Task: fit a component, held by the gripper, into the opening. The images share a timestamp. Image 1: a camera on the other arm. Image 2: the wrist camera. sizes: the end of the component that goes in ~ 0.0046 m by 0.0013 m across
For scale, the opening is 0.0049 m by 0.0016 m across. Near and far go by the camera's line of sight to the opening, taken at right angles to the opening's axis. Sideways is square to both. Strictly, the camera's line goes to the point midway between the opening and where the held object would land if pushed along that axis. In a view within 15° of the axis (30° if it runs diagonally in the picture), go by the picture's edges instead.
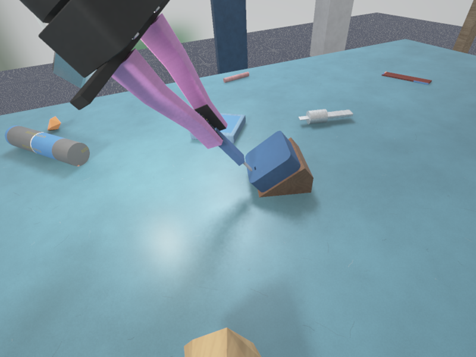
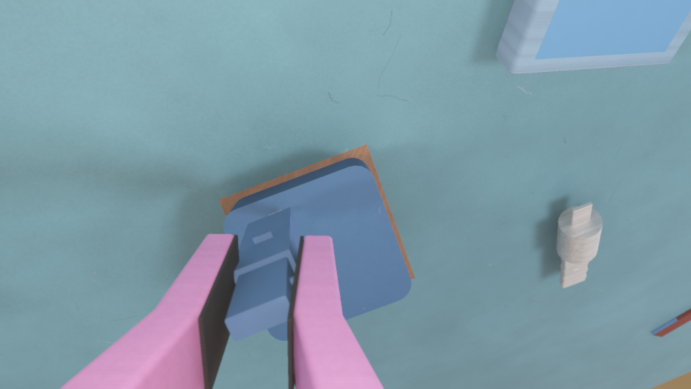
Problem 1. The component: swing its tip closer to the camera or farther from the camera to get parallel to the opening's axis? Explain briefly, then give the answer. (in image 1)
Tip at [251, 170]
30 mm back along its center line: [231, 150]
If it were straight, that would be at [231, 151]
The difference has a component of 0.8 px farther from the camera
At about 0.5 px/mm, that's 0.8 / 0.5 = 1.6 mm
Its back end leans asin(1.6 / 30) = 3° that way, so its tip points closer to the camera
Answer: Farther

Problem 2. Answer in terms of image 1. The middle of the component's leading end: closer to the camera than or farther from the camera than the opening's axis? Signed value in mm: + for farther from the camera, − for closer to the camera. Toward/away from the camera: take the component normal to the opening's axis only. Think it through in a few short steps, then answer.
Image 1: tip at [251, 170], opening at [255, 168]
Image 2: tip at [275, 213], opening at [281, 223]
Let g be the gap along the axis, d the offset away from image 1's camera, and s the offset downward in image 1
s ≈ 3.6 mm
In image 1 it looks 1.1 mm out along the axis: 0.84 g + 0.55 d = 1.1
In image 2 it looks -2.5 mm out along the axis: 0.28 g - 0.81 d - 0.52 s = -2.5
Solving: g = 0.7 mm, d = 1.0 mm
Answer: 1.0

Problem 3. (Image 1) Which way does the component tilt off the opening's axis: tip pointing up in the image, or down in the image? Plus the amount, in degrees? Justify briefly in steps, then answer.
Tip at [251, 170]
30 mm back along its center line: [231, 150]
If it were straight, that would be at [231, 151]
The difference has a component of 0.6 px up in the image
At about 1.11 px/mm, that's 0.6 / 1.11 = 0.5 mm
Its back end leans asin(0.5 / 30) = 1° that way, so its tip points down in the image
Answer: Down, 1°

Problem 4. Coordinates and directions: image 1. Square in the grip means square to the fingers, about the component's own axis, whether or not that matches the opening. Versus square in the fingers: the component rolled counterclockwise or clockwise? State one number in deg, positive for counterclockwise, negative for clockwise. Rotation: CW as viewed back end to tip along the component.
22
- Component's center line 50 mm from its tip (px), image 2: [267, 269]
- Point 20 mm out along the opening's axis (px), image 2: [275, 243]
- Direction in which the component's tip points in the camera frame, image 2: [-0.10, -0.19, 0.98]
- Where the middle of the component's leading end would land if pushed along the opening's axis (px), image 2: [276, 213]
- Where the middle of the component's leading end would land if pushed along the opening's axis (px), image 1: [252, 170]
